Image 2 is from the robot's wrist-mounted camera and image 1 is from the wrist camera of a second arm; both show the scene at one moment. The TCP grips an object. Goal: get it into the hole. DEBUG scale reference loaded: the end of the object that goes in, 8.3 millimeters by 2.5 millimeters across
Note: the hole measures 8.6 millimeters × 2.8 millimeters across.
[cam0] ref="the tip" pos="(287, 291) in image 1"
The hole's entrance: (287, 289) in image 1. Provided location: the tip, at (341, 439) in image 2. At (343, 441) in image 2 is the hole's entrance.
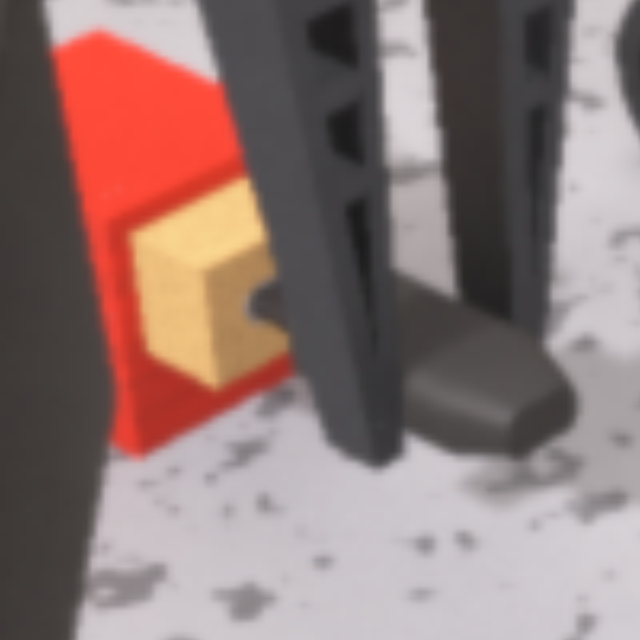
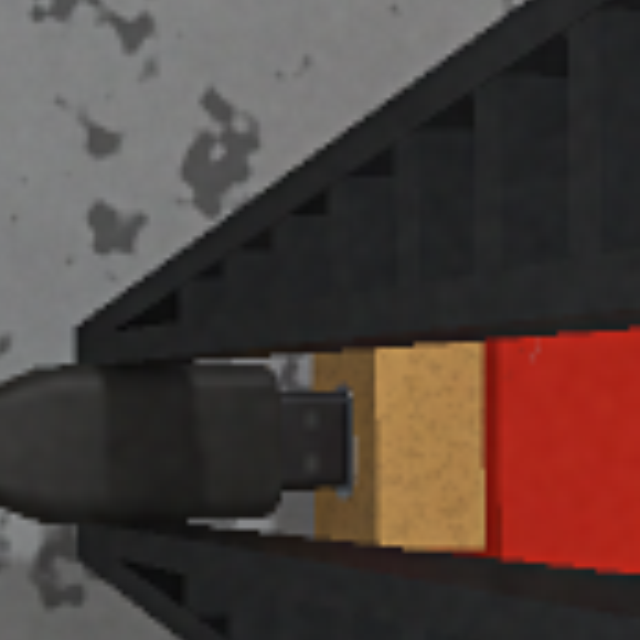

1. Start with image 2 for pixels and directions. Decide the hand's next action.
It's lined up and straight, so slide it straight in.
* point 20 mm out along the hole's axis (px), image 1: (442, 368)
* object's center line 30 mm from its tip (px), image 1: (524, 412)
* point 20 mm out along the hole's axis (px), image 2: (118, 445)
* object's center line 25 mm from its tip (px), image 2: (57, 444)
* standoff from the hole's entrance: 0.2 mm
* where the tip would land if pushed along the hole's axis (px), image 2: (343, 439)
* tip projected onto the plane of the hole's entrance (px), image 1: (286, 290)
